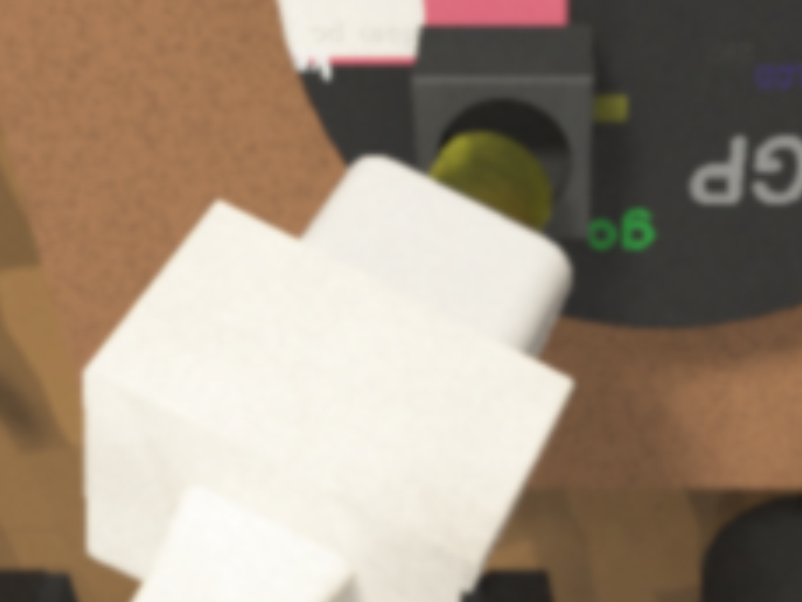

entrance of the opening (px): [504, 163]
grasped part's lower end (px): [497, 182]
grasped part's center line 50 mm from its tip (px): [315, 478]
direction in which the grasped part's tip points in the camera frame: [0.36, -0.77, 0.53]
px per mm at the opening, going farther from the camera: 7.4
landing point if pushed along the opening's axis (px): [499, 164]

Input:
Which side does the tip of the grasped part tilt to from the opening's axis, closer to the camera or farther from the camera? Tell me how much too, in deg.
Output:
closer, 12 deg

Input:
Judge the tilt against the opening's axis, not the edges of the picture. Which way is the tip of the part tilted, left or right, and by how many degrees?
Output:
Right, 20 degrees

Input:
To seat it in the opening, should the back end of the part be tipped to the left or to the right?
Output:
right

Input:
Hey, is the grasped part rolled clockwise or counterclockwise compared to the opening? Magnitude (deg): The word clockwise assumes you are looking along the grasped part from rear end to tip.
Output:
clockwise, 19 deg

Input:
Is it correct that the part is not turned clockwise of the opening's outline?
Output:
No
